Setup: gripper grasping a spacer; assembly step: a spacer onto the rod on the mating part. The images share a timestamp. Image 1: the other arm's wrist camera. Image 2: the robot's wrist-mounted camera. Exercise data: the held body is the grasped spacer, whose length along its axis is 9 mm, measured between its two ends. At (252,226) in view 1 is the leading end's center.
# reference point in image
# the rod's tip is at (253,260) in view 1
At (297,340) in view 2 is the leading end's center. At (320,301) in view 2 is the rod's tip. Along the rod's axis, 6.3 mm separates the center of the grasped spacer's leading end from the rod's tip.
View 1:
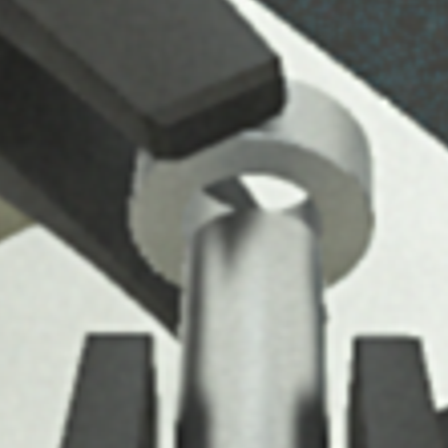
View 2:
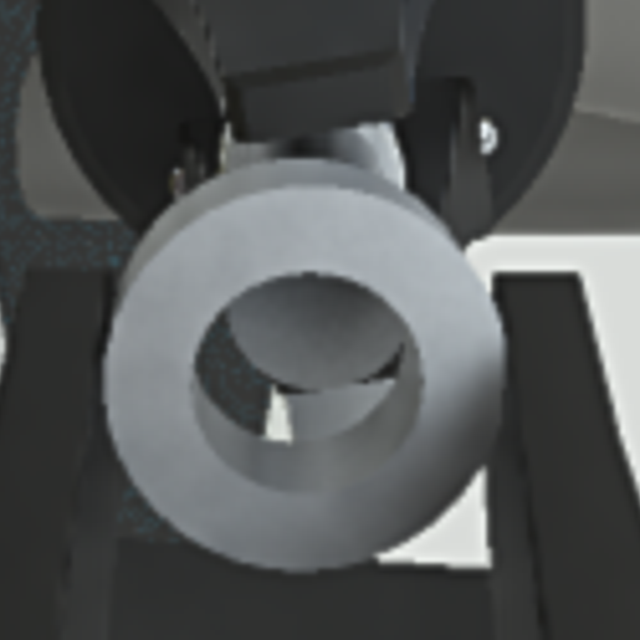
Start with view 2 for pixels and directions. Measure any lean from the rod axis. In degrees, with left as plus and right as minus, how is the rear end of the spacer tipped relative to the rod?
-3°
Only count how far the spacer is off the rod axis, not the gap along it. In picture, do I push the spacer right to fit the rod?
Yes
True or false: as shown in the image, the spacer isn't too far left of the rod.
False
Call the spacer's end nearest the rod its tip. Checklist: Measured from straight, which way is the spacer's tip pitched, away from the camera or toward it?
The tip is pitched 2° away from the camera.
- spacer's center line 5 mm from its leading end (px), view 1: (254,190)
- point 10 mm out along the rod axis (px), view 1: (254,188)
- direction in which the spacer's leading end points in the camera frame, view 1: [-0.03, 0.74, -0.68]
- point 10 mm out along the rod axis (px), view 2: (324,354)
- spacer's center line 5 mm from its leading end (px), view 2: (303,365)
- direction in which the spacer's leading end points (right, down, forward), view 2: [-0.07, -0.24, 0.97]
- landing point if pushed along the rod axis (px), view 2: (296,308)
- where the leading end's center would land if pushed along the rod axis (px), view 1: (251,273)
